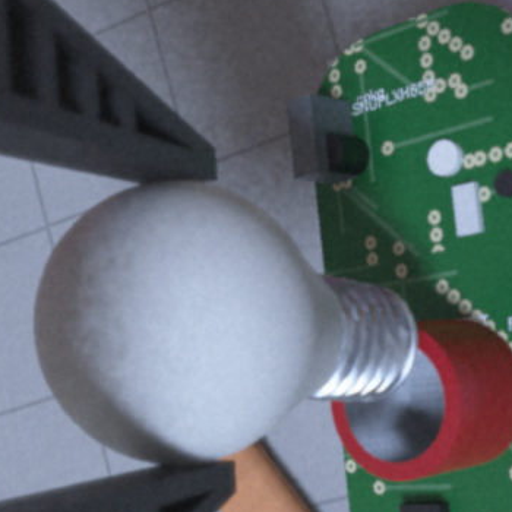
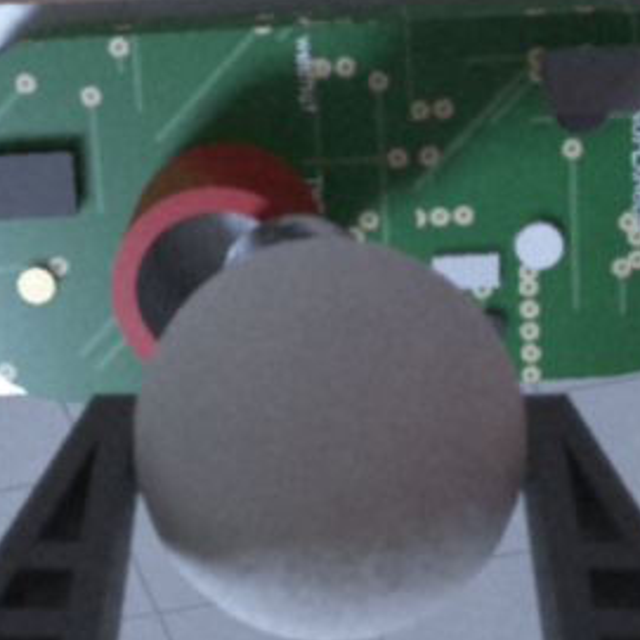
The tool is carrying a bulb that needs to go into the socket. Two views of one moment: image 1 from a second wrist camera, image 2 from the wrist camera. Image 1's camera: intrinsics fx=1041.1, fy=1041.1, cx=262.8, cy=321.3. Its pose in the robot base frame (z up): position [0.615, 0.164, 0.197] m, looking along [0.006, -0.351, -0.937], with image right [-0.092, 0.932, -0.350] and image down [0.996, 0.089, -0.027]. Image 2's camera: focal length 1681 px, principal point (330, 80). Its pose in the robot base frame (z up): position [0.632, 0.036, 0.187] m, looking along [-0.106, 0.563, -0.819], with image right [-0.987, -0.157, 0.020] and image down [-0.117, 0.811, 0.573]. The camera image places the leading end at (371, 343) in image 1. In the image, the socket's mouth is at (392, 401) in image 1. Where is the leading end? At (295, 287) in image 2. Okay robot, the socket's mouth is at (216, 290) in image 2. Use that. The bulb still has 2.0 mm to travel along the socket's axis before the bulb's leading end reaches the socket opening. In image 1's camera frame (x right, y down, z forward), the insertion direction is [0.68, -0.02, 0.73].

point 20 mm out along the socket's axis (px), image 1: (278, 416)
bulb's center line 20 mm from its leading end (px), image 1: (253, 330)
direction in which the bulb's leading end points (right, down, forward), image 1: [0.68, 0.08, 0.73]
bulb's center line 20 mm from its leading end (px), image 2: (316, 376)
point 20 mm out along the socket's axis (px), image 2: (199, 379)
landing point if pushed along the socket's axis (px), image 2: (296, 280)
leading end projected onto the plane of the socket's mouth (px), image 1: (381, 342)
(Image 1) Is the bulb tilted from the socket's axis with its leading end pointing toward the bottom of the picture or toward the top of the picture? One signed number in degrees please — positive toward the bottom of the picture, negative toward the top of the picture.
+6
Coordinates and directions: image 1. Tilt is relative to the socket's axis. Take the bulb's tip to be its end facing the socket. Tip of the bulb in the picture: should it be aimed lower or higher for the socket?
higher
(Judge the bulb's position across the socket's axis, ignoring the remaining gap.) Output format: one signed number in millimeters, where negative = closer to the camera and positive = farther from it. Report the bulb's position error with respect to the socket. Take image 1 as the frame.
0.7
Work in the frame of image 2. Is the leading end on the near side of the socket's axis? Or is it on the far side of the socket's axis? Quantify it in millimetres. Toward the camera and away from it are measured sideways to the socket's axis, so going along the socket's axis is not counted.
near side, 1.8 mm
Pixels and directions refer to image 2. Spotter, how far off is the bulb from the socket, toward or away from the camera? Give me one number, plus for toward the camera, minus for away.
+1.8 mm
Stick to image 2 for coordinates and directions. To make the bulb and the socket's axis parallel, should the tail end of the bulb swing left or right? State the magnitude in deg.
left, 6 degrees
